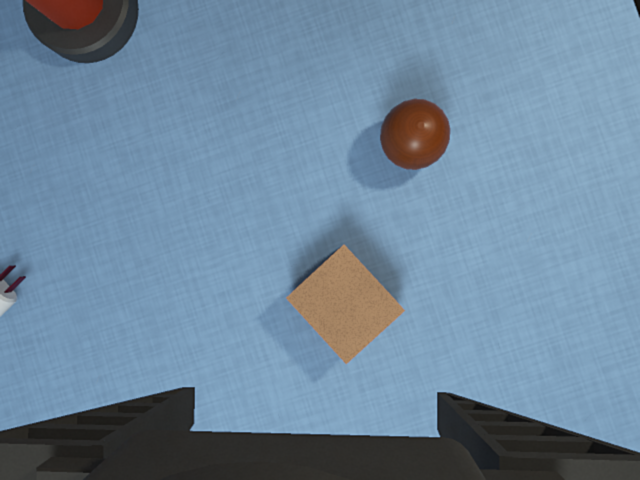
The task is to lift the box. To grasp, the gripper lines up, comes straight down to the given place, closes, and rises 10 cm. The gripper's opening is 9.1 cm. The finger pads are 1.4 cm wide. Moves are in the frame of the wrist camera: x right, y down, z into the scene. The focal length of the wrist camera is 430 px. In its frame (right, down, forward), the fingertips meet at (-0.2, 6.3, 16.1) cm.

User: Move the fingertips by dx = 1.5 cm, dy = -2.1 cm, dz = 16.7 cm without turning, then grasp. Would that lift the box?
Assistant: No
